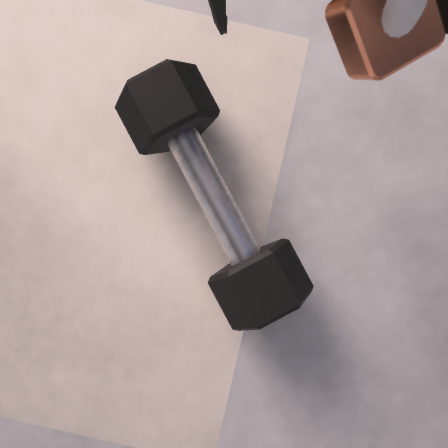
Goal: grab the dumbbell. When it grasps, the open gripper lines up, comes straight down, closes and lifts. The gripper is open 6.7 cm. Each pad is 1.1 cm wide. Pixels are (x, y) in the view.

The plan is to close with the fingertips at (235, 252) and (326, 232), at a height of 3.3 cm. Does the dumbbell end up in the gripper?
No.
